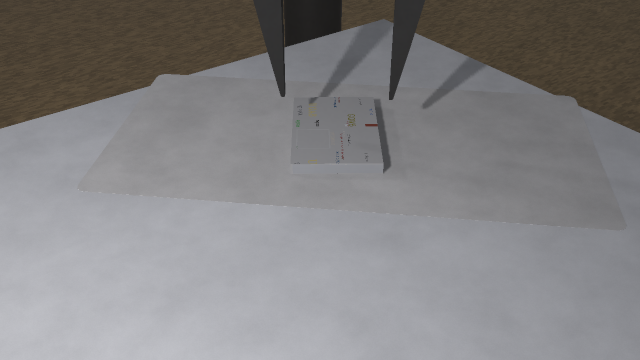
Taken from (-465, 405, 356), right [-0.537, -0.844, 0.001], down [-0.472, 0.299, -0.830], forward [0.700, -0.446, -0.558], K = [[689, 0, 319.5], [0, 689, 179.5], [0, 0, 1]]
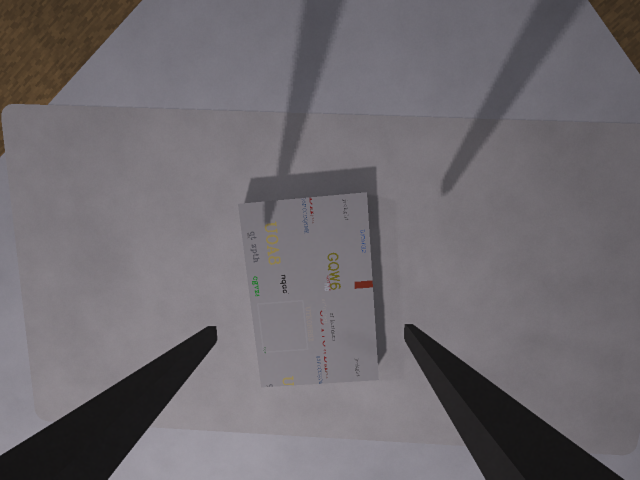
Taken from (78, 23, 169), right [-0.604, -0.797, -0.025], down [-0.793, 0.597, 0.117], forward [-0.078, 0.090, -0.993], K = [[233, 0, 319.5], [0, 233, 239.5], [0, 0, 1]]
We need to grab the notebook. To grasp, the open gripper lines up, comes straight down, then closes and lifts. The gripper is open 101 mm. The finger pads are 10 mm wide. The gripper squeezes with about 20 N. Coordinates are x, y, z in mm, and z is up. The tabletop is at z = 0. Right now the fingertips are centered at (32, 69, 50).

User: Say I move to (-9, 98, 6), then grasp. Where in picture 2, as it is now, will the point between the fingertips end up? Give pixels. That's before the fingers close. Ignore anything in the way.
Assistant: (315, 365)

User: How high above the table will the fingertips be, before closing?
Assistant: 6 mm

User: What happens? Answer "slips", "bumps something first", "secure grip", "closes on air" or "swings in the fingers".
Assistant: secure grip

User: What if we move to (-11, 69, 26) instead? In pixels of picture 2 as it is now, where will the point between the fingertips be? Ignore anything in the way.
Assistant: (351, 363)

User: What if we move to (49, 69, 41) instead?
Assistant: (292, 301)

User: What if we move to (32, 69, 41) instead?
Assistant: (310, 324)

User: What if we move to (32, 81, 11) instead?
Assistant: (299, 313)
